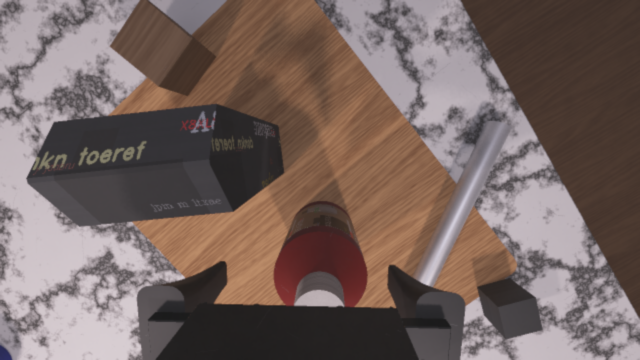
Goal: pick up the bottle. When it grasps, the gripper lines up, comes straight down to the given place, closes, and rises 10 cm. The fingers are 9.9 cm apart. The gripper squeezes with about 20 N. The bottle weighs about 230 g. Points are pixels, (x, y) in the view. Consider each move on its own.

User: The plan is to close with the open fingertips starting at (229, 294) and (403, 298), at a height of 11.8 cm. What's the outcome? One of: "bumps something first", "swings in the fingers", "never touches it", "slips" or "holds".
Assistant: holds

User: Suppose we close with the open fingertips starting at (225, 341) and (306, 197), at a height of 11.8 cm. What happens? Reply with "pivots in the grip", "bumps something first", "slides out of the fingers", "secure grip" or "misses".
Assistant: misses

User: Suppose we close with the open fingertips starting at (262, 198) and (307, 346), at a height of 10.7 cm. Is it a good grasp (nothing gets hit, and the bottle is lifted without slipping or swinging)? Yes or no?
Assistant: No
